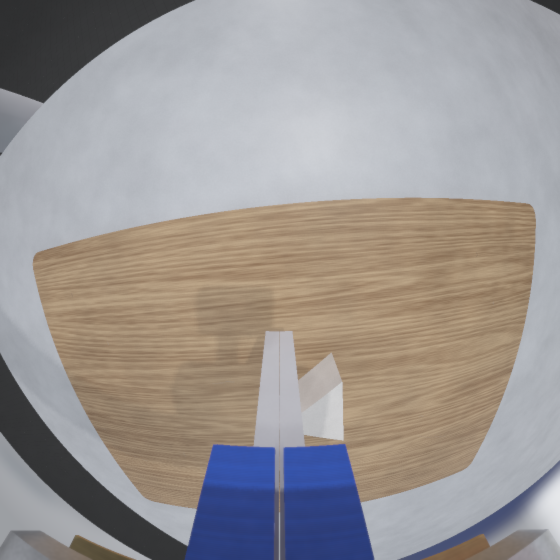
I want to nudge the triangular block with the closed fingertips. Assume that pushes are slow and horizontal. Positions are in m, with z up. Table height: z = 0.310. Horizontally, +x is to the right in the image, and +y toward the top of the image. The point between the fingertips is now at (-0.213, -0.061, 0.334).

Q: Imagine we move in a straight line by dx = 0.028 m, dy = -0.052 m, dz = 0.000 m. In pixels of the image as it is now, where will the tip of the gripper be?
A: (322, 407)

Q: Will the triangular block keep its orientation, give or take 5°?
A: No
